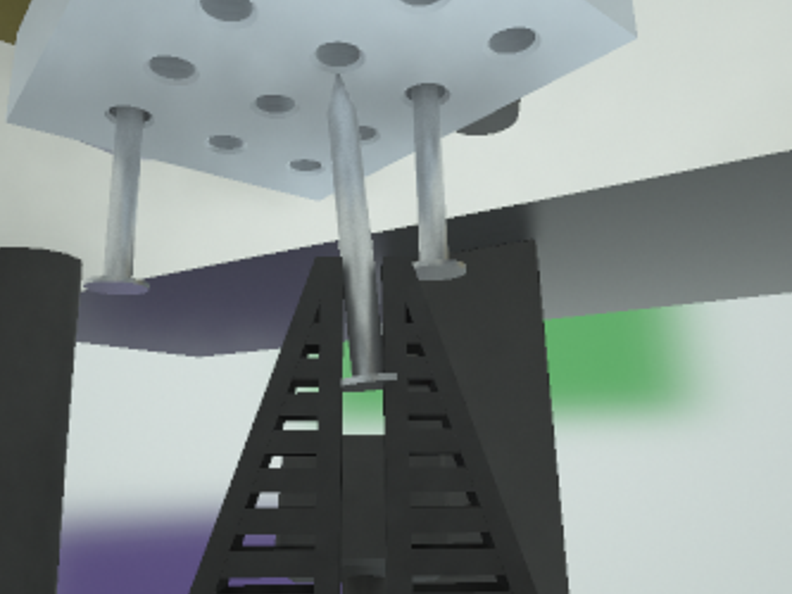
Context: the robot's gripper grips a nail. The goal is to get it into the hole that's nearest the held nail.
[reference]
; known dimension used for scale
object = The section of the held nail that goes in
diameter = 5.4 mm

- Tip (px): (337, 74)
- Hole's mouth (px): (338, 58)
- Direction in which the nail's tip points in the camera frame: [-0.11, -0.95, 0.30]
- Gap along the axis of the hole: 2.8 mm
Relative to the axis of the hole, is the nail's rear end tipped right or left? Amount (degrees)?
Right, 4.5 degrees
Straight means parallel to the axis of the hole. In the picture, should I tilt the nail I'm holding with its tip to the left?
No
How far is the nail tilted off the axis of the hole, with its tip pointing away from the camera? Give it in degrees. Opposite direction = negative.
+3.0
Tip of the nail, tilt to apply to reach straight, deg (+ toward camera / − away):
3.0°
